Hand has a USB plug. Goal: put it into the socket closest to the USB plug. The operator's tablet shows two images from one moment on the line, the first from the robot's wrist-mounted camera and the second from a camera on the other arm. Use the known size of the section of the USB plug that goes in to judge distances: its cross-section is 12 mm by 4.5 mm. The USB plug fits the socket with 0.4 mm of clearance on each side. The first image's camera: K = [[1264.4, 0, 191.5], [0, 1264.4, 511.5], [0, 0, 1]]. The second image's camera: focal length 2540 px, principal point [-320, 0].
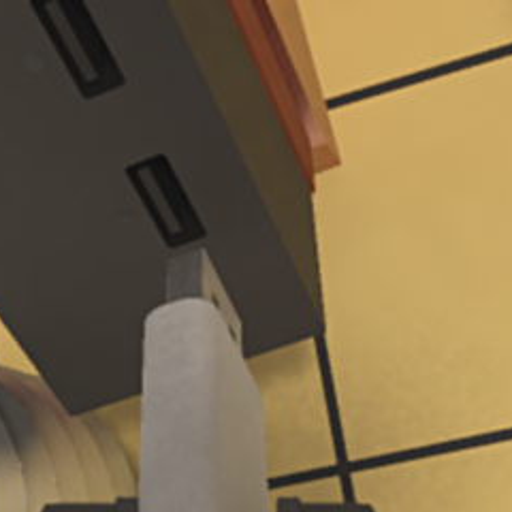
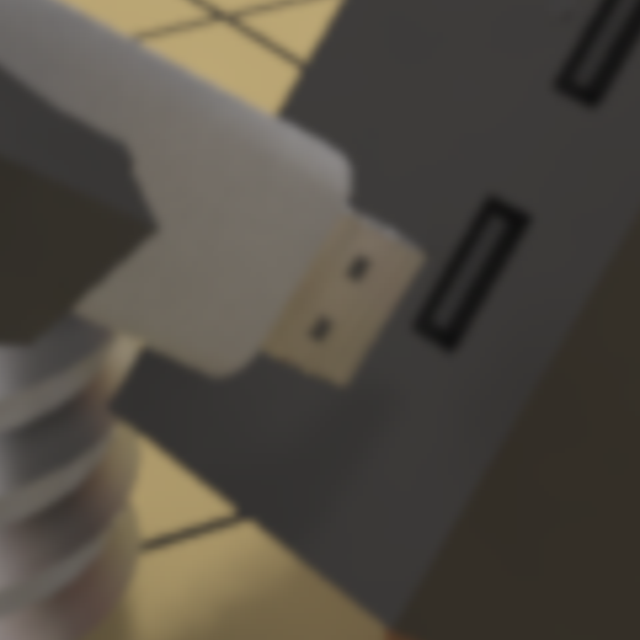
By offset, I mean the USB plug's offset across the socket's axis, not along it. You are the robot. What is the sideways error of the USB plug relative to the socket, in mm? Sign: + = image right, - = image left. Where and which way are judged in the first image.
+4.5 mm
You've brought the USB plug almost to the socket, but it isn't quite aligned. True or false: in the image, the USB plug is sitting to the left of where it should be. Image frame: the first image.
False
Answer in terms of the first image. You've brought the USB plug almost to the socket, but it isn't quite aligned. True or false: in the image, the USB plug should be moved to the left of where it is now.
True
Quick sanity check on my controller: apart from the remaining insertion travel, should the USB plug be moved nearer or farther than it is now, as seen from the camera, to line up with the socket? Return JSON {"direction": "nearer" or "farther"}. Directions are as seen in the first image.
{"direction": "nearer"}
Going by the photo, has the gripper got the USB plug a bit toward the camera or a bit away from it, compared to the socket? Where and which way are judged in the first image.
A bit away from the camera, 4.6 mm.
